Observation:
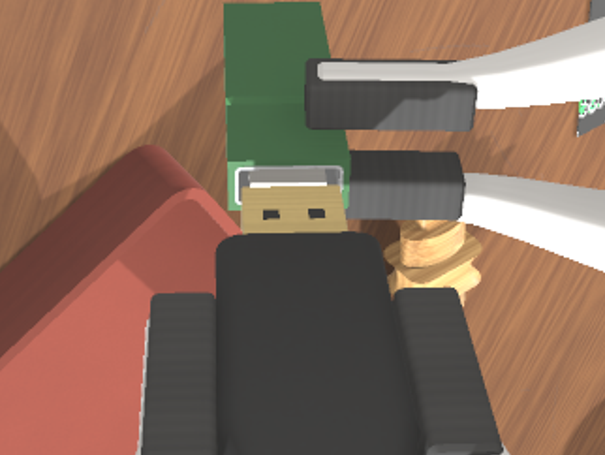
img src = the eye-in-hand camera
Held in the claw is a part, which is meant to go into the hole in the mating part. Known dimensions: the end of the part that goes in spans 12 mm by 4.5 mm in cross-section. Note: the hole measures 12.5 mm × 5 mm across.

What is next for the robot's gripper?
It's lined up and straight, so push it straight in.

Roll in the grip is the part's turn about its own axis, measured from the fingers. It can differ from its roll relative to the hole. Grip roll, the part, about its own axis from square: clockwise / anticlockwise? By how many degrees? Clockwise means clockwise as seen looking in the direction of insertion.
0 degrees
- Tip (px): [290, 199]
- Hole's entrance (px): [288, 185]
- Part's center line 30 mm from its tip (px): [310, 384]
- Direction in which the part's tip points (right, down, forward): [-0.02, -0.53, 0.85]
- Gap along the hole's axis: 3.0 mm
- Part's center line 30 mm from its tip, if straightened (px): [310, 384]
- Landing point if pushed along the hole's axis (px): [288, 185]
